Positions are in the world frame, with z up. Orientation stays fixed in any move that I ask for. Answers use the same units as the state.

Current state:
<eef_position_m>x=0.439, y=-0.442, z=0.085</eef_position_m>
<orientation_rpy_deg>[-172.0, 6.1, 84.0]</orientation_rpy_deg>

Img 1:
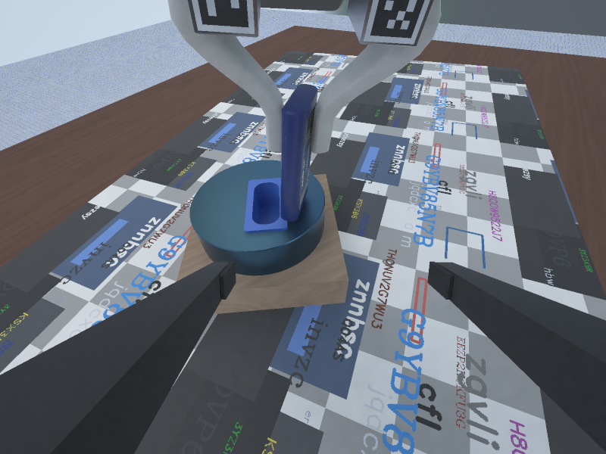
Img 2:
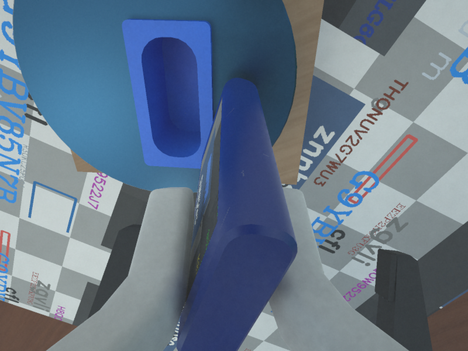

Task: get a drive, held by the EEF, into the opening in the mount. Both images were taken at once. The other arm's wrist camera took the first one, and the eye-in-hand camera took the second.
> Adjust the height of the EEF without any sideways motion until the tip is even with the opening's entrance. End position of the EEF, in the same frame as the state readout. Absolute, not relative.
x=0.439, y=-0.442, z=0.083
